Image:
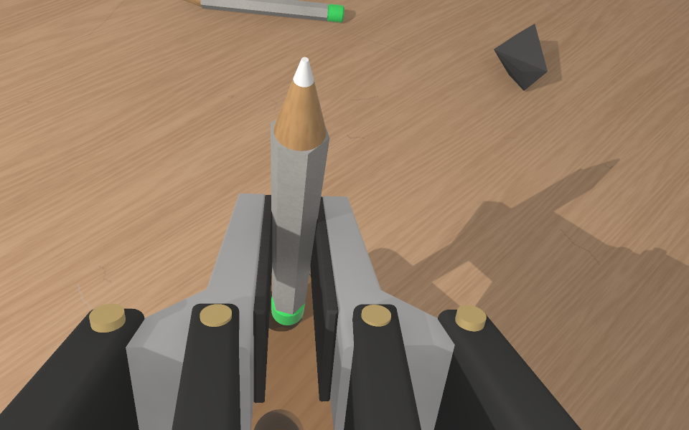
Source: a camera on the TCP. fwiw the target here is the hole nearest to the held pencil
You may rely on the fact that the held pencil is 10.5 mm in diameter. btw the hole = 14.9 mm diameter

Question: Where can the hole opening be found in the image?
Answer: [281, 309]
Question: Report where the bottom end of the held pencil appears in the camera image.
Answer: [287, 310]
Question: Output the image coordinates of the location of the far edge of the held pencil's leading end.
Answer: [288, 298]
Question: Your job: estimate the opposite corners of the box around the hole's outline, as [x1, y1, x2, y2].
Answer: [259, 288, 304, 331]
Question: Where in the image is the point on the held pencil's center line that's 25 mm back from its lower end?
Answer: [289, 280]
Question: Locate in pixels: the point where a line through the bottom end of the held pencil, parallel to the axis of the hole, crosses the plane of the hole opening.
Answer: [287, 312]
